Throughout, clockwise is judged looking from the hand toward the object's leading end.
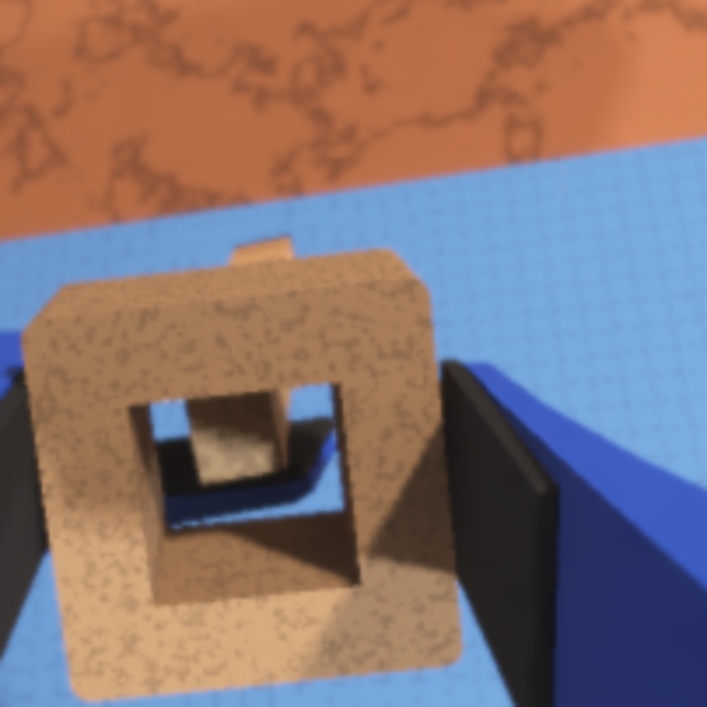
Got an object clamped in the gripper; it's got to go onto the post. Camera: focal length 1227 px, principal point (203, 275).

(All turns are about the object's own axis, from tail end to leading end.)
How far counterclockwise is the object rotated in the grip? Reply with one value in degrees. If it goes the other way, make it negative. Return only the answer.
6
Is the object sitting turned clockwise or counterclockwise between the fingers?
counterclockwise
